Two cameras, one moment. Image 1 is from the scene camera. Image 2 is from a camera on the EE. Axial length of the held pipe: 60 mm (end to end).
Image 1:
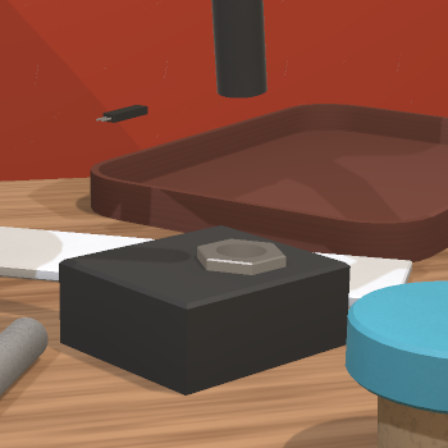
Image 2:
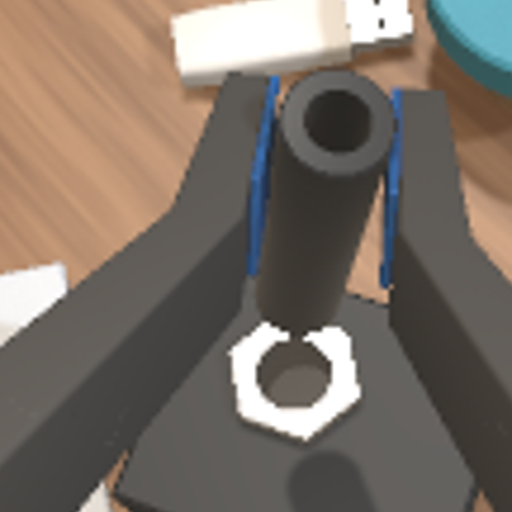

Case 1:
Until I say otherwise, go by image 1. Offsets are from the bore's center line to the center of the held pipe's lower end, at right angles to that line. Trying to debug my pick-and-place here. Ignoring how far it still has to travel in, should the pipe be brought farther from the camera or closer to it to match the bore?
Farther
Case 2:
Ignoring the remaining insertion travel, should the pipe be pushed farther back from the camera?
Yes.
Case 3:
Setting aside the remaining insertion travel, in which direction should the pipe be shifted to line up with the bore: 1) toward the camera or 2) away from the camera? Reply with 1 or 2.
2
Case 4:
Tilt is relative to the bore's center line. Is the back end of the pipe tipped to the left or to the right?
left
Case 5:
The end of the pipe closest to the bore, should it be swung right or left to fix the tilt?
It should be swung left.
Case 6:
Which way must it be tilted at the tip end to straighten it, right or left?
left
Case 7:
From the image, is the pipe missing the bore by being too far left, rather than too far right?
Yes
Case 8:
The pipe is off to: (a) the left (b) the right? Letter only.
a
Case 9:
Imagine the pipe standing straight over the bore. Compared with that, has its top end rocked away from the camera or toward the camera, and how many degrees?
Toward the camera, 7.3 degrees.
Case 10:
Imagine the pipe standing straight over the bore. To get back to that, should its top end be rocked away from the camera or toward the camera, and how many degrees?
Away from the camera, 7.3 degrees.
